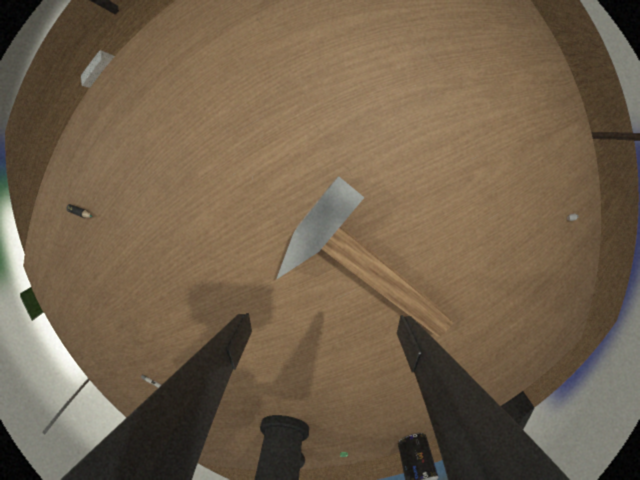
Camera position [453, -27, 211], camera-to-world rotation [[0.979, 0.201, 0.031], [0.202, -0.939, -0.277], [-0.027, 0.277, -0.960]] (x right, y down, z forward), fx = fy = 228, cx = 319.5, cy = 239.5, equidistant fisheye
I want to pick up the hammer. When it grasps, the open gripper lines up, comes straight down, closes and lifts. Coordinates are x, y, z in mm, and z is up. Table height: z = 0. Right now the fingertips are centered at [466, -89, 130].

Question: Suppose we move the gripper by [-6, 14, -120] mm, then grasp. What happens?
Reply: It's held firmly, and lifts cleanly.

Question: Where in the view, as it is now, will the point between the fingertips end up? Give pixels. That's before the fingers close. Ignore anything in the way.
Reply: [322, 229]

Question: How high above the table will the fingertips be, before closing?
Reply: 10 mm

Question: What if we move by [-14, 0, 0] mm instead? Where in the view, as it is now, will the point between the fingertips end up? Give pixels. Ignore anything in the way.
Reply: [293, 320]

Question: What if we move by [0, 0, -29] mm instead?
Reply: [325, 294]

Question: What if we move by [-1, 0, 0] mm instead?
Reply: [321, 325]

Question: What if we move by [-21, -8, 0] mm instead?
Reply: [275, 330]

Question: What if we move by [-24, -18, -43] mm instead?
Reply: [281, 299]

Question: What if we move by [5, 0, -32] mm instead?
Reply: [334, 293]

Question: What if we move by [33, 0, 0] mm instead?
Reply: [393, 335]

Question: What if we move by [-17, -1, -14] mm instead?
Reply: [289, 303]
